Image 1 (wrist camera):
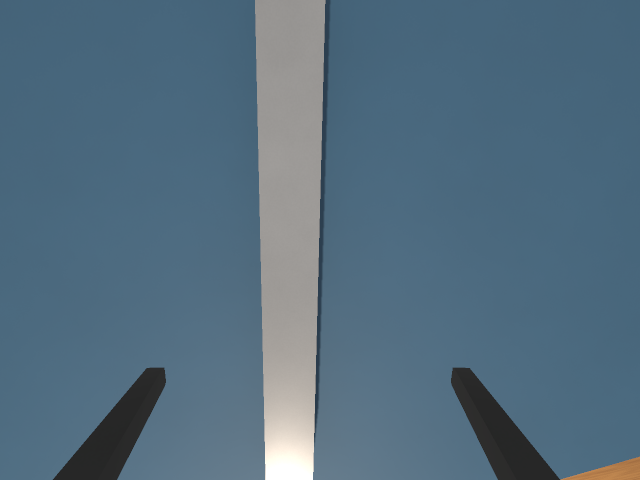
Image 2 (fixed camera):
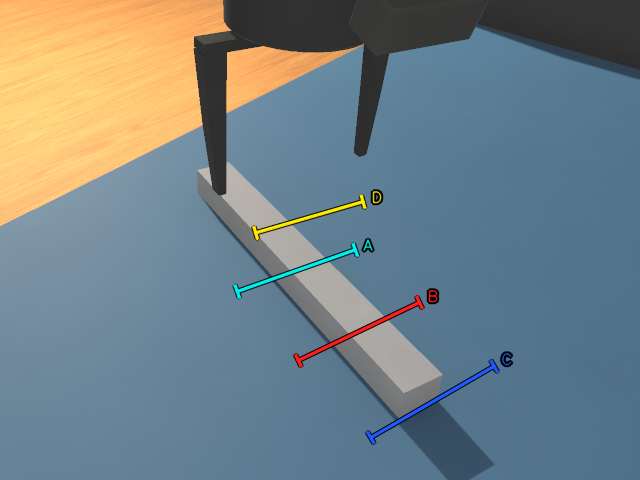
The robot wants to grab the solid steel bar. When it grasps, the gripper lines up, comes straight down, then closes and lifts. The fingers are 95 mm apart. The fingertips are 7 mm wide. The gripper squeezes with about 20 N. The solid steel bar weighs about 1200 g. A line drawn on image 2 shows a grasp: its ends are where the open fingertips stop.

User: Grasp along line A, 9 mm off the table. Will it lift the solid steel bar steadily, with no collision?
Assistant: Yes
